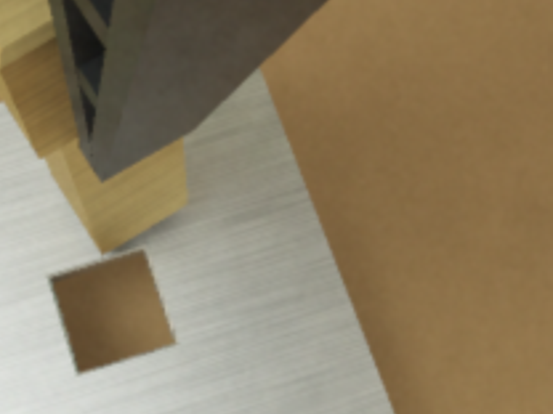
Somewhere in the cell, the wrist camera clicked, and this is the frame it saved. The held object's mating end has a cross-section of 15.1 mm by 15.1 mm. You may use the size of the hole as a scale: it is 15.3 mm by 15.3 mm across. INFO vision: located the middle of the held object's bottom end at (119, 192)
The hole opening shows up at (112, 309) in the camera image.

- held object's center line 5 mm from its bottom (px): (116, 180)
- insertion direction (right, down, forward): [0.06, 0.28, 0.96]
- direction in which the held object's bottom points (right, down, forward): [0.12, 0.34, 0.93]
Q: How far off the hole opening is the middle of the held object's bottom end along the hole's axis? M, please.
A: Can't tell exactly when looking along the axis: probably 0.0000 to 0.0070 m. A side view would help.
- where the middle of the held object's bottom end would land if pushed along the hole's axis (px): (120, 199)
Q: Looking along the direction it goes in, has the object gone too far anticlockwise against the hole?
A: Yes
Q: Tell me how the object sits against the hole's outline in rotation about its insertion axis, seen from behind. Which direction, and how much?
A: Counterclockwise, 14 degrees
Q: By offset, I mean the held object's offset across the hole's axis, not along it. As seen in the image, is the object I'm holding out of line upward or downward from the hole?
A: upward
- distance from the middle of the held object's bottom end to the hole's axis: 0.0175 m
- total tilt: 5°
